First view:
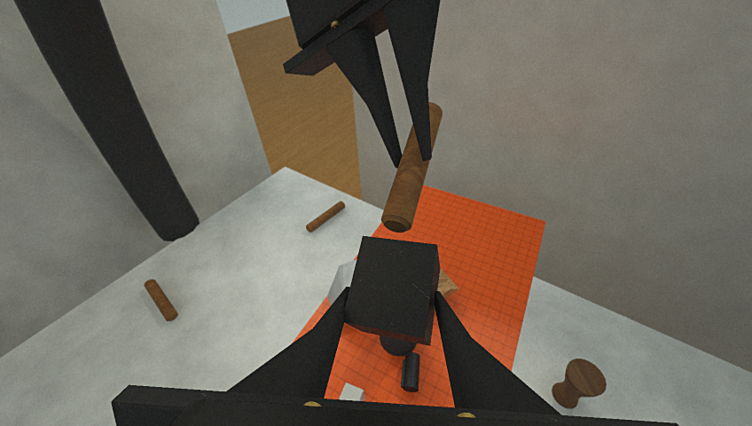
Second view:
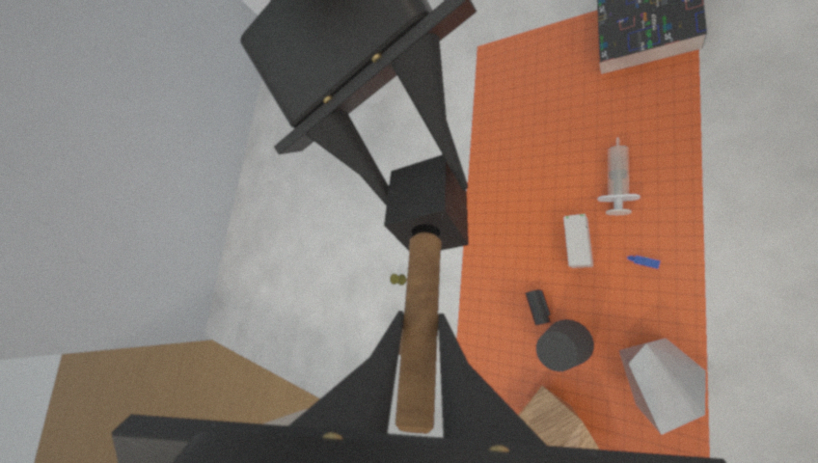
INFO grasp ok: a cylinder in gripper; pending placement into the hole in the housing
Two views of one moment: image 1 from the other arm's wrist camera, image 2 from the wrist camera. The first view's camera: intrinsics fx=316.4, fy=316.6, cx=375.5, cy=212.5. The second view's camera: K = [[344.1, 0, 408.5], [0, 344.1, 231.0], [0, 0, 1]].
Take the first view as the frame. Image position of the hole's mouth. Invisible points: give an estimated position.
(402, 250)
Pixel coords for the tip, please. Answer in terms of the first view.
(395, 226)
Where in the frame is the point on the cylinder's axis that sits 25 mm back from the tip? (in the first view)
(407, 184)
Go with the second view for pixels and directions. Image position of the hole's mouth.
(425, 232)
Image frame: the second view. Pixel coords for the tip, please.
(425, 238)
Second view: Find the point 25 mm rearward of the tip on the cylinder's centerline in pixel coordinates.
(422, 288)
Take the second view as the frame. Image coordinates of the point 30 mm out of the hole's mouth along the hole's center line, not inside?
(423, 286)
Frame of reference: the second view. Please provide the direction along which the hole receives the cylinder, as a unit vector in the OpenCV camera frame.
[0.07, -0.83, 0.55]
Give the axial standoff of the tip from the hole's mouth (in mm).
8.7
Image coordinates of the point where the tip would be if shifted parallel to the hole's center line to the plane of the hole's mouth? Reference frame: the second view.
(426, 223)
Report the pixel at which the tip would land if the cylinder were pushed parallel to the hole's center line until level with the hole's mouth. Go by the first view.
(391, 243)
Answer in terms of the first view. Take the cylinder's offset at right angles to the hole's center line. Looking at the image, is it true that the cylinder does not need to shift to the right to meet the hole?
No
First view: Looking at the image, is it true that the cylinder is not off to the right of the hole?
Yes
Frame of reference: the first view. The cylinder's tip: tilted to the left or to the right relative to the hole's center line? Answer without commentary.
left
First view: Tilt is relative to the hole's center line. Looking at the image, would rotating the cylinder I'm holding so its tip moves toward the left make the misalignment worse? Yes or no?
Yes
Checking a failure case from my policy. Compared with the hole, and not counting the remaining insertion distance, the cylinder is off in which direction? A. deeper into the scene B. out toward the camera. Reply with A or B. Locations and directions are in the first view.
B
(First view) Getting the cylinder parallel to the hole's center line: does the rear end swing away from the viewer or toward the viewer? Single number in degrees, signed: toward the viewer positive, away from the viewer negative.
5
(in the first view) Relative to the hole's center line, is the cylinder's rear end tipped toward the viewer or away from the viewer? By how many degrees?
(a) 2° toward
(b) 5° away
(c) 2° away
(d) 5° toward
b
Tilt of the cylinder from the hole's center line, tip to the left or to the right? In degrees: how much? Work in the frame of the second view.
1° right
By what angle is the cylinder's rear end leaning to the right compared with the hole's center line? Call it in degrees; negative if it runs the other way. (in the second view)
-1
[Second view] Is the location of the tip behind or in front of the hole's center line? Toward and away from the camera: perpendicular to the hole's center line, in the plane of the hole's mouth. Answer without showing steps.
in front
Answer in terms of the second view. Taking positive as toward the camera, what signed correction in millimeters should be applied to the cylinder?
-8.2 mm
